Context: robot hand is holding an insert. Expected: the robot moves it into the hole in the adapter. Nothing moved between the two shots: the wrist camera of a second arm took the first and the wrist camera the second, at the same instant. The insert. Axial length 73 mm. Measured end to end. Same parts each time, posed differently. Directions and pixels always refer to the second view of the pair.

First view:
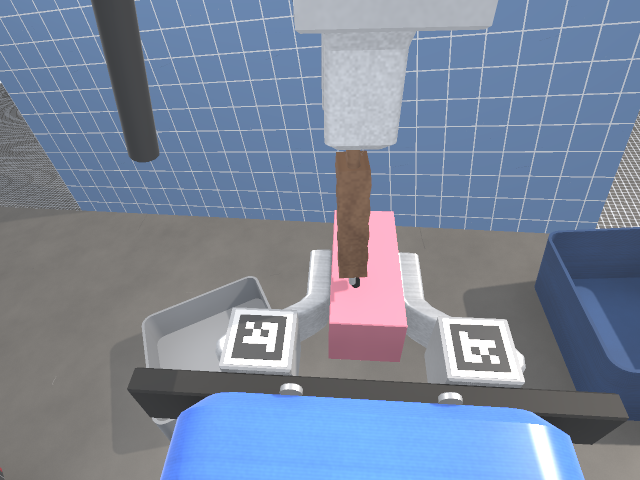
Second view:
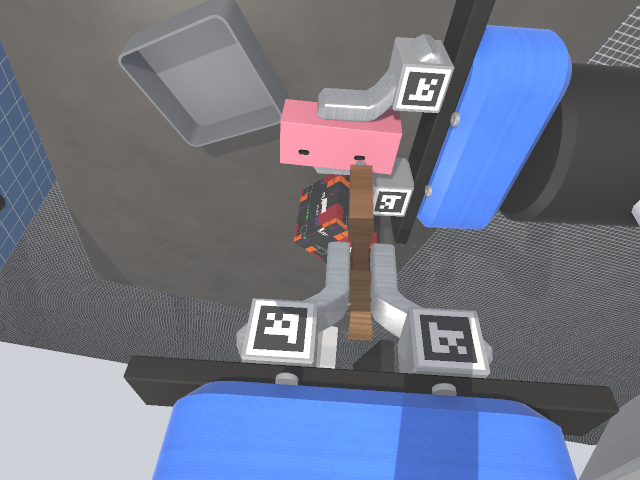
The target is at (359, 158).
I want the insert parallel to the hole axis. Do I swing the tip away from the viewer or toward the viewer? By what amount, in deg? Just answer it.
Away, 2°

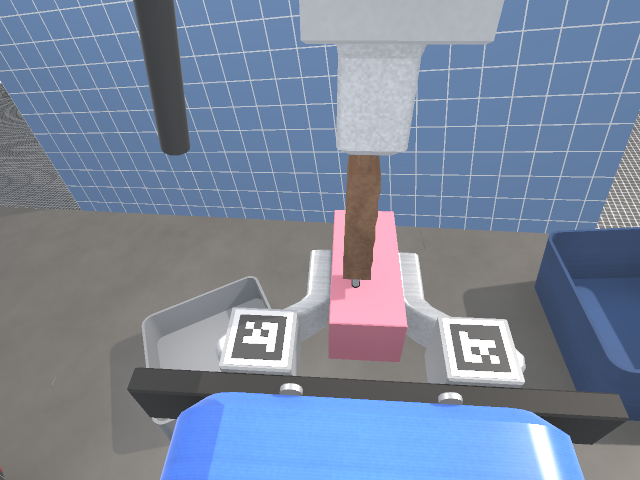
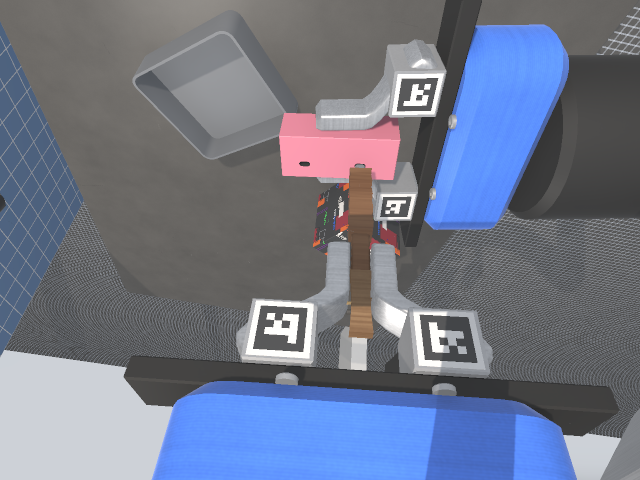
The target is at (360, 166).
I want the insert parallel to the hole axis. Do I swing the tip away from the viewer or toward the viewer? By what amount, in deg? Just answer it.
0°

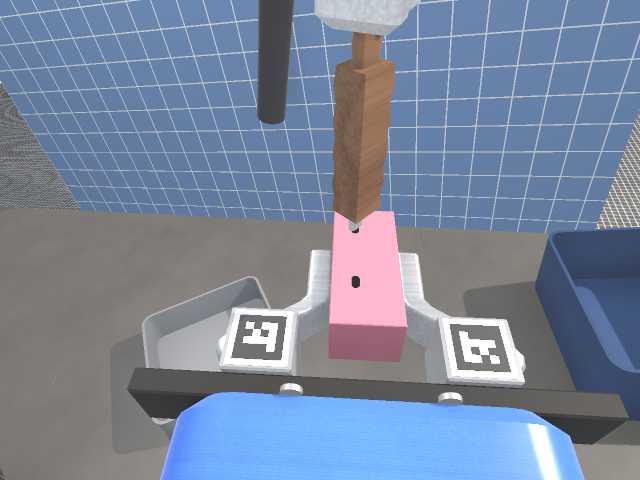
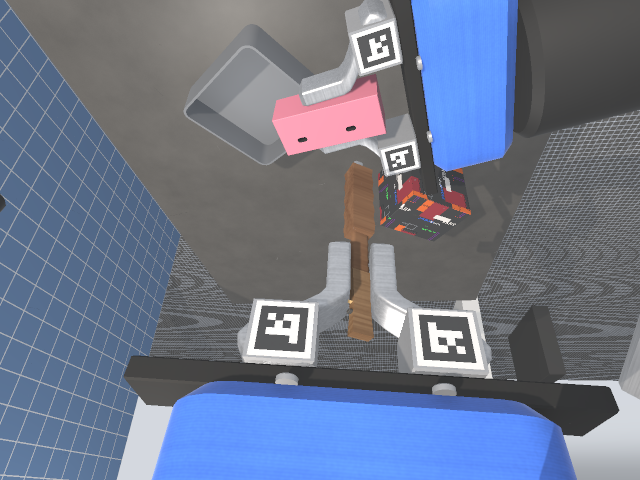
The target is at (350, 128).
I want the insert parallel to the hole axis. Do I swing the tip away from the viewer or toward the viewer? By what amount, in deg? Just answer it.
0°

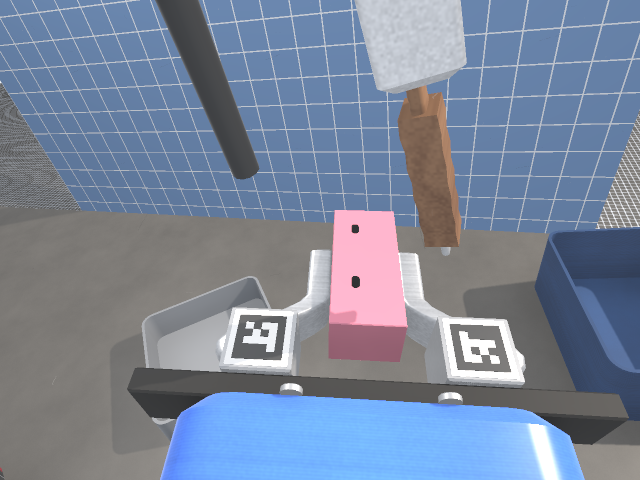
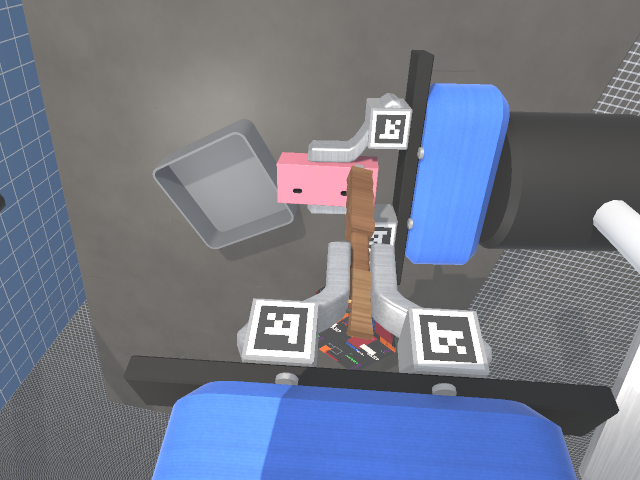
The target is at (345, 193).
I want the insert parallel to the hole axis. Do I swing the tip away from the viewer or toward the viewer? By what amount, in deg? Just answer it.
Away, 18°
